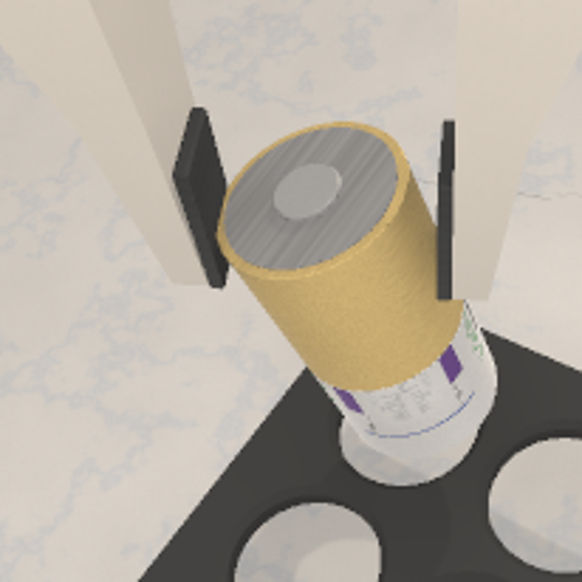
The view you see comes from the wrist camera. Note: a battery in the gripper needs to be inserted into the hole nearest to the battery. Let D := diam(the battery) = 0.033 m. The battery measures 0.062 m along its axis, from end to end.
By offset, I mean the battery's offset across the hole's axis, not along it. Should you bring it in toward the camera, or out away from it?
Out away from it
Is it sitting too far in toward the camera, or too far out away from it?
Too far in toward the camera
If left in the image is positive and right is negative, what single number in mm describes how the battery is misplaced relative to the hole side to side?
-5 mm
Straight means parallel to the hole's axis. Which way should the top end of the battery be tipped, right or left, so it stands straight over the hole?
It should be tipped right.
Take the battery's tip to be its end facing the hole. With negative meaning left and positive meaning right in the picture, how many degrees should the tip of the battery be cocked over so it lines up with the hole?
-8°
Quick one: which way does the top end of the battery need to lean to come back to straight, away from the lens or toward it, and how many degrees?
Toward the lens, 3°
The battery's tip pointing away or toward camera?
toward
